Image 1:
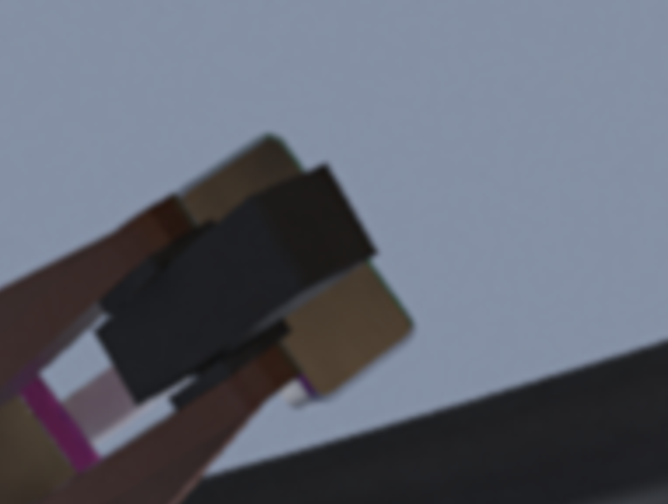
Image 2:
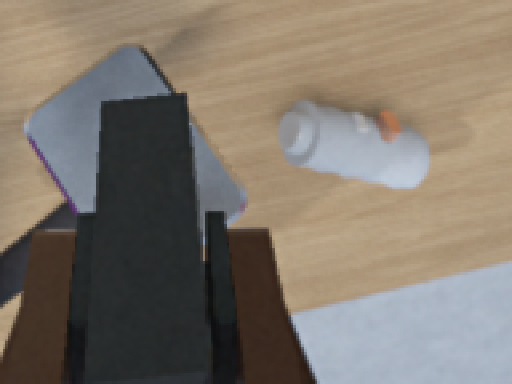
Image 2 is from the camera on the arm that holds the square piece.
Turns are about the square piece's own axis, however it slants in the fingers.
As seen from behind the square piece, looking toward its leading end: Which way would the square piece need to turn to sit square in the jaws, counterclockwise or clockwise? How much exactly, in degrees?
6° clockwise
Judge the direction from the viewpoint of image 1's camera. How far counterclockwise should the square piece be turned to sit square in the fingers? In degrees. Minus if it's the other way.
6
